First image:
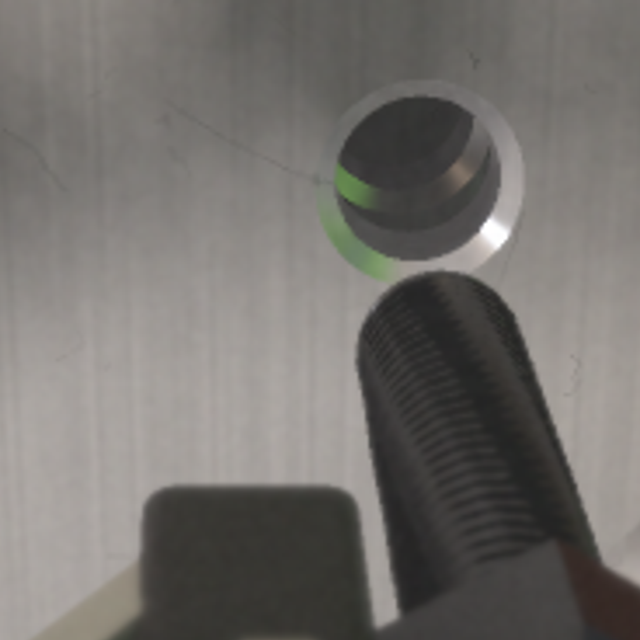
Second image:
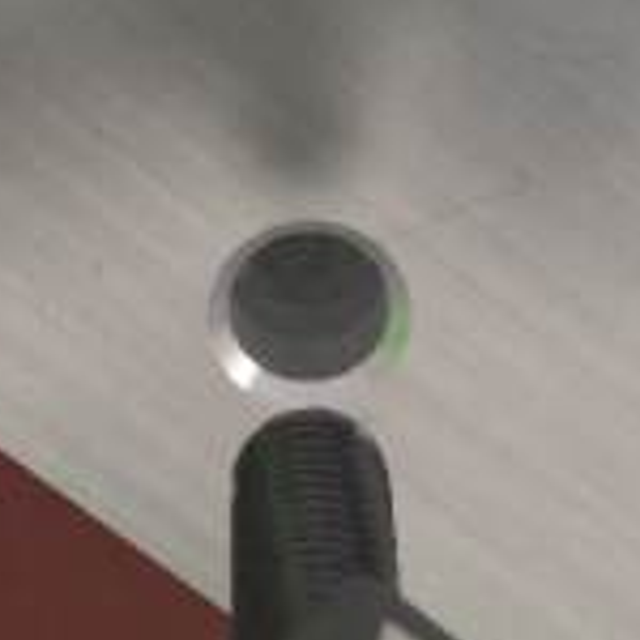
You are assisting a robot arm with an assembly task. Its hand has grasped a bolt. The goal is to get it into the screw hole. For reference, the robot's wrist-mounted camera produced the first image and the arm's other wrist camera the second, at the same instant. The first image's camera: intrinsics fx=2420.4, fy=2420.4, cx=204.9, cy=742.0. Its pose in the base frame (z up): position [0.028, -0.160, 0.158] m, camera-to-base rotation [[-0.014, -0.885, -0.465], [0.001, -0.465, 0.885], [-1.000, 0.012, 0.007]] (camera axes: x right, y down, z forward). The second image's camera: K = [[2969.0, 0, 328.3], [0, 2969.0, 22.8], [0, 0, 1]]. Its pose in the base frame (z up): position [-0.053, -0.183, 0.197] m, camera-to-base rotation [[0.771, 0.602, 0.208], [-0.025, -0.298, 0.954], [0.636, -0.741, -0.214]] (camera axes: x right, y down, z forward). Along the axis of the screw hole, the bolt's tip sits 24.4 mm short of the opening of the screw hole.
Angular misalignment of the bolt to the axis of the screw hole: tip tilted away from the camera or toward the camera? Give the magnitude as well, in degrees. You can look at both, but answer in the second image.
0 degrees
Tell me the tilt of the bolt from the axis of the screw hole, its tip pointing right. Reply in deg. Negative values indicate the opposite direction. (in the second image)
0
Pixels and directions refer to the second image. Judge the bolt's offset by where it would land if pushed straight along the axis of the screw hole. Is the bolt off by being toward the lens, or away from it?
Toward the lens, 1.7 mm.
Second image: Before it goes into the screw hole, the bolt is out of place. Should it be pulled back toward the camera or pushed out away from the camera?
Pushed out
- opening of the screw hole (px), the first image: (419,185)
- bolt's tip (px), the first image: (437,346)
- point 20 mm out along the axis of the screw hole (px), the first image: (451,291)
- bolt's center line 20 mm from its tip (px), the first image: (478,504)
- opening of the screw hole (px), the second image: (309,315)
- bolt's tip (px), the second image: (310,476)
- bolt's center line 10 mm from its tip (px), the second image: (314,571)
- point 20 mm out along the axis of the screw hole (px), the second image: (316,467)
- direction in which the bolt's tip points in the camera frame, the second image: [-0.03, -0.30, 0.95]
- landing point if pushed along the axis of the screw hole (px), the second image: (302,289)
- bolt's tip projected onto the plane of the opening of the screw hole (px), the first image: (401,209)
